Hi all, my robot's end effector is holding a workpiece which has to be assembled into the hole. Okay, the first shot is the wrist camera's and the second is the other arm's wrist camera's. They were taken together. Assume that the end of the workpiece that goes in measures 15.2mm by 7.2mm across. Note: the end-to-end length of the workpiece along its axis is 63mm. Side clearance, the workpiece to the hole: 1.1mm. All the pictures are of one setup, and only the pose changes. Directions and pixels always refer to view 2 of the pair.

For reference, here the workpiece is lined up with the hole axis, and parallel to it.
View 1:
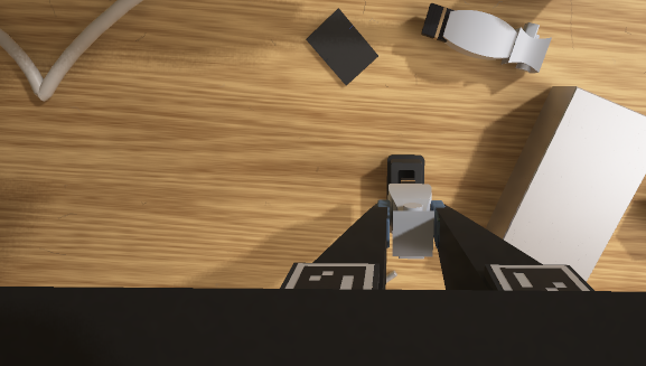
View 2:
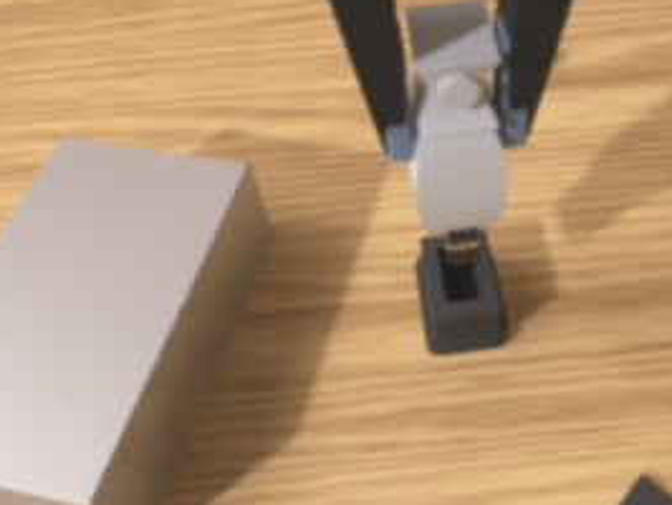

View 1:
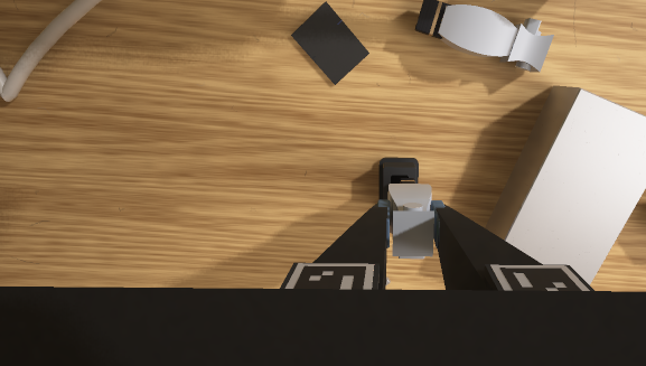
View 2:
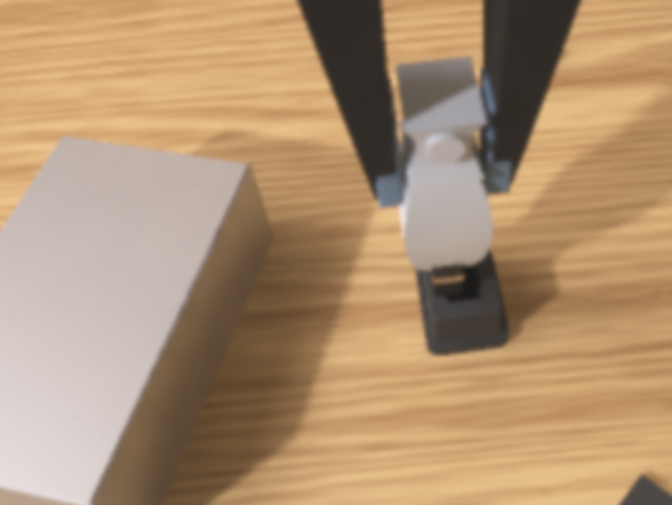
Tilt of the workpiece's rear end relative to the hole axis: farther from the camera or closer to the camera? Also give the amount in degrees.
closer, 1.9°
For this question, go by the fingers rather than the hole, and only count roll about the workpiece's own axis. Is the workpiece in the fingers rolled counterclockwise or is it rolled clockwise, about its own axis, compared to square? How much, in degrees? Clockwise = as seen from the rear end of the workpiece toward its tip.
0.0°
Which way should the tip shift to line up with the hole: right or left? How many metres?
right, 0.0038 m
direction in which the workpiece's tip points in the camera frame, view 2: [0.02, 0.57, 0.82]

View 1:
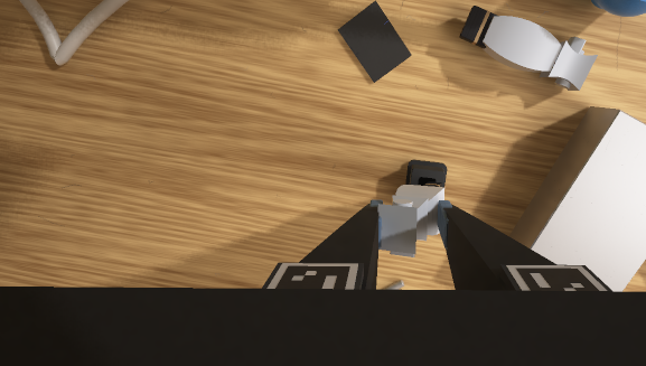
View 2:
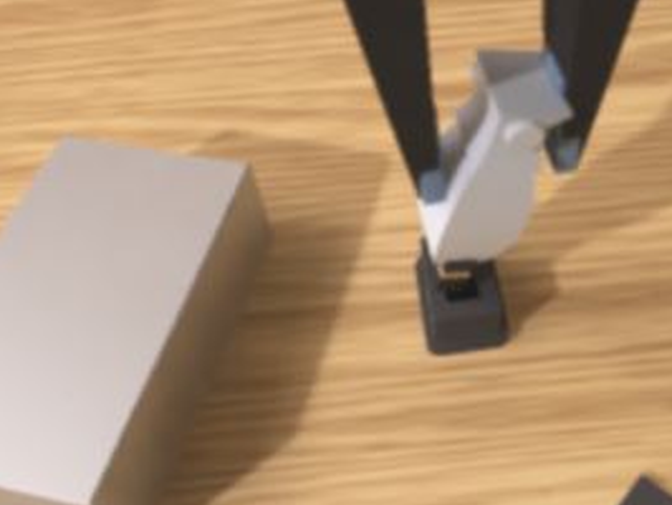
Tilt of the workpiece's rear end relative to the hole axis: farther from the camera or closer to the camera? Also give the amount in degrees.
farther, 0.6°
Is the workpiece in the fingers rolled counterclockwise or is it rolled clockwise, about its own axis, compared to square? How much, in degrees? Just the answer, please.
clockwise, 0.5°
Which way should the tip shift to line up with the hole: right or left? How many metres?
right, 0.0046 m
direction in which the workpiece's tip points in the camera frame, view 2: [-0.25, 0.60, 0.76]

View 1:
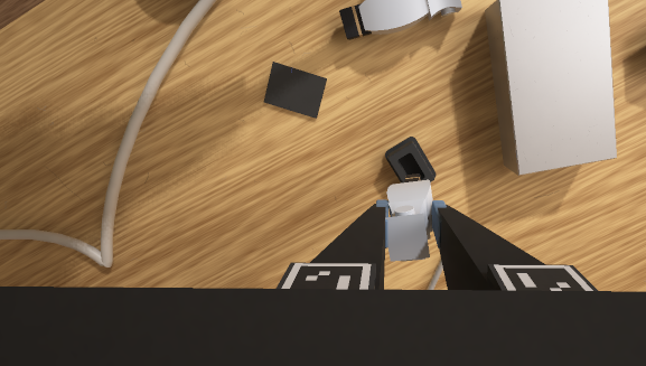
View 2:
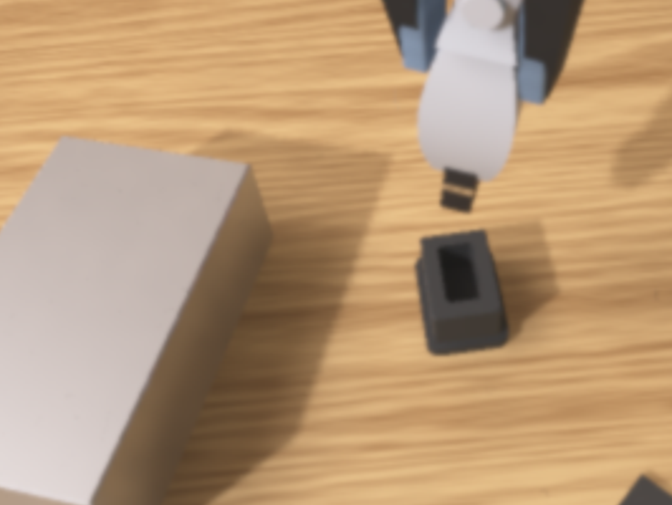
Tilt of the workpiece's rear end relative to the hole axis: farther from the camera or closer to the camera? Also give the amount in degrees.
farther, 0.9°
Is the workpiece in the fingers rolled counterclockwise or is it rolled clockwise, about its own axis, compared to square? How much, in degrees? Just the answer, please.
counterclockwise, 9.8°
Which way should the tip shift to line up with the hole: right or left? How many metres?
left, 0.0013 m
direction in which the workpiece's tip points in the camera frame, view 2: [-0.07, 0.61, 0.79]

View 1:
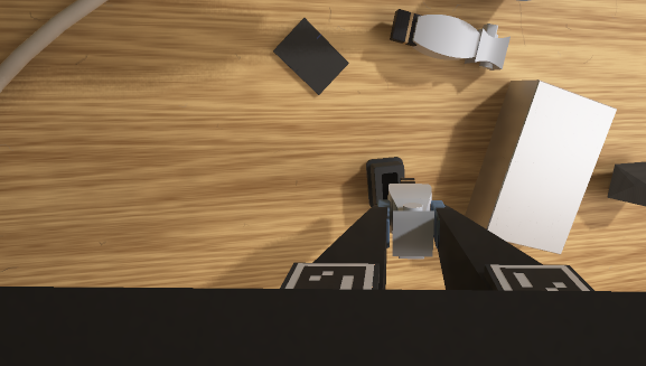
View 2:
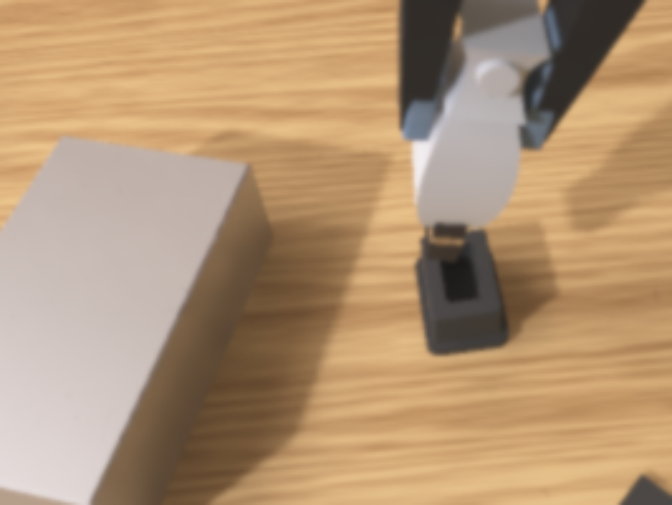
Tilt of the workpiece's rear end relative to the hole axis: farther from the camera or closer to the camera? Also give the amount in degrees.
farther, 0.9°
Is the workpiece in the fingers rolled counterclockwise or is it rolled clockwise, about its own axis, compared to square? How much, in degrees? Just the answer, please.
0.0°
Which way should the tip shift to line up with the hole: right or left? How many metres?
right, 0.0045 m
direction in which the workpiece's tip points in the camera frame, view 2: [-0.17, 0.61, 0.77]

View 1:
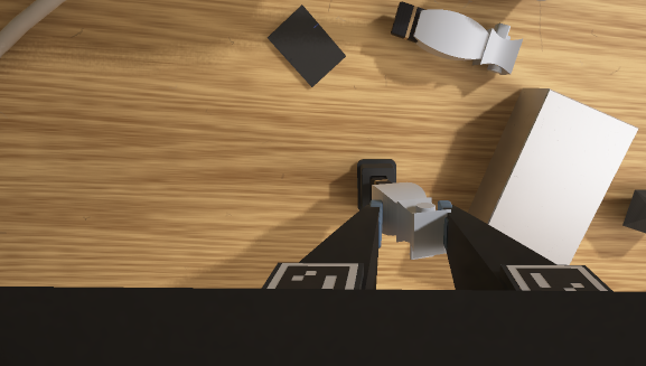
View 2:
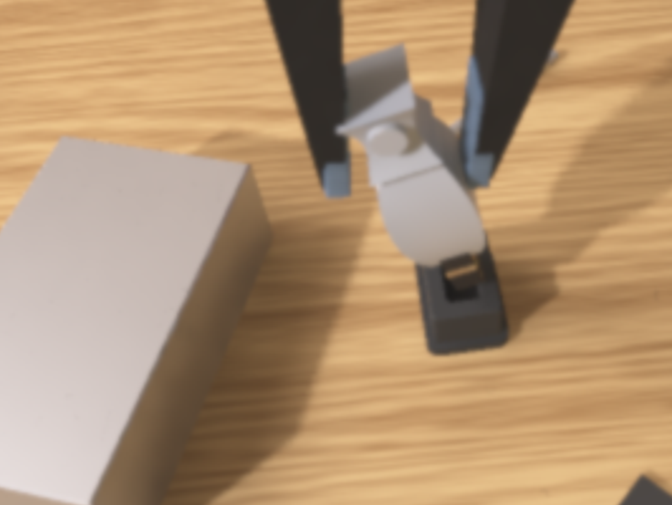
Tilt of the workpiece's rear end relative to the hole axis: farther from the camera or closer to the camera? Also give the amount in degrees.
closer, 1.2°
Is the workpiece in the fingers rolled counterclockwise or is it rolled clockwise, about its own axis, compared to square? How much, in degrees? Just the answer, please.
clockwise, 0.2°
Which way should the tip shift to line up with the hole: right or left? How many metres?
left, 0.0016 m
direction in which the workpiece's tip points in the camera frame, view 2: [0.31, 0.55, 0.78]
